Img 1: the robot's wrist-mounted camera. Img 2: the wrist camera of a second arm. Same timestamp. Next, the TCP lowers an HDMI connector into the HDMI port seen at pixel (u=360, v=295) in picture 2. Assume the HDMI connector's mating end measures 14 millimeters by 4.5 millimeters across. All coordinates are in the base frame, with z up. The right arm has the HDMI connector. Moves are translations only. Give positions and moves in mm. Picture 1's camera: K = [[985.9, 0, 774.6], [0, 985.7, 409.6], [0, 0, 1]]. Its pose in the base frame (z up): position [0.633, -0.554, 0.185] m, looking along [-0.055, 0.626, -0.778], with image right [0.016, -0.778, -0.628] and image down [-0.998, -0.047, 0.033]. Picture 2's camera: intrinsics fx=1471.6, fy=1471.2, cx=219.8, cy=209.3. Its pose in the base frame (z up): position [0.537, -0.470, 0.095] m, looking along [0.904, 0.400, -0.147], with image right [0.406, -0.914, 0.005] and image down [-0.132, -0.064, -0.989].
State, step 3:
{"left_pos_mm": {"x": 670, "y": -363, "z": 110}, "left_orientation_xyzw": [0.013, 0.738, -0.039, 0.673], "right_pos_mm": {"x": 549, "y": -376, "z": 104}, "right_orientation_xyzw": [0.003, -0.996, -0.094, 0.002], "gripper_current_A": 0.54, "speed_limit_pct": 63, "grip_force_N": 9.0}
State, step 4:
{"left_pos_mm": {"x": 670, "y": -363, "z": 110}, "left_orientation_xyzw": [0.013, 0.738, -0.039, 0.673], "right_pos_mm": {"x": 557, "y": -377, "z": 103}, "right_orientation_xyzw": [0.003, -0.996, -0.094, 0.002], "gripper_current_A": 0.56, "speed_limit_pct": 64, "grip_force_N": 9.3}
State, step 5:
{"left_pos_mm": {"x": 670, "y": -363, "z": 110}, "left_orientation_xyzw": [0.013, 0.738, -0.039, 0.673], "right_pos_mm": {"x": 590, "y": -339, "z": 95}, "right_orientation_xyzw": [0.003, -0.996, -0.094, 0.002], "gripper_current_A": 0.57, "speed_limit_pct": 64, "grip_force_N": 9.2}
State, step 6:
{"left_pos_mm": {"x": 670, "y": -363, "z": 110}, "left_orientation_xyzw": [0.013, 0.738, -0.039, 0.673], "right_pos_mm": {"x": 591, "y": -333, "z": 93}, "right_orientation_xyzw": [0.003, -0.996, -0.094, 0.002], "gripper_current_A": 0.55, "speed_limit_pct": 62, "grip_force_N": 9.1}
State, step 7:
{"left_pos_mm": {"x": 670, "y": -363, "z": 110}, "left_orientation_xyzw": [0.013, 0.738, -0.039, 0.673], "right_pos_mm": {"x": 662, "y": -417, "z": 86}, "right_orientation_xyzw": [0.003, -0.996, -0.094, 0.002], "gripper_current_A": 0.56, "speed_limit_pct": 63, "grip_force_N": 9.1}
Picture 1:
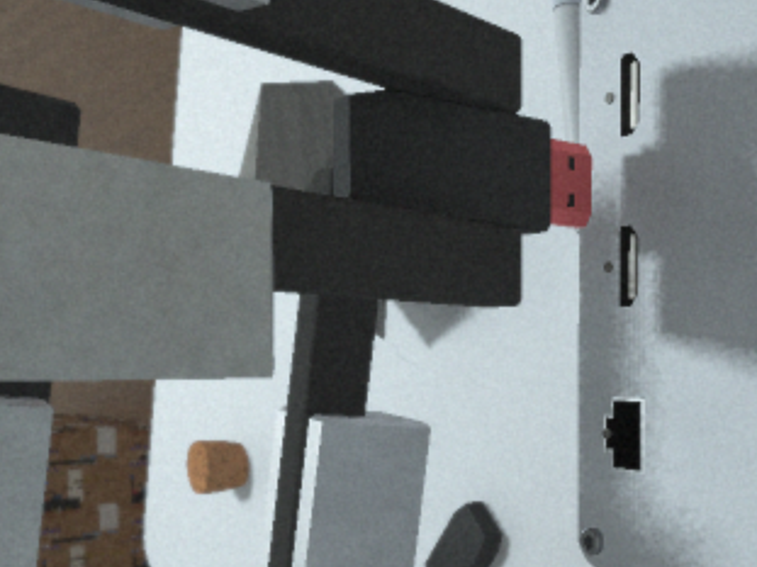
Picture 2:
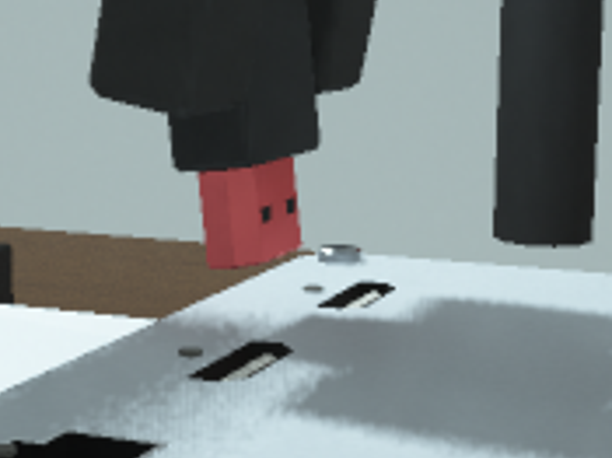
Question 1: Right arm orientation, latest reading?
[0.003, -0.996, -0.094, 0.002]
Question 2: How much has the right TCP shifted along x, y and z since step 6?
{"x": 71, "y": -84, "z": -7}
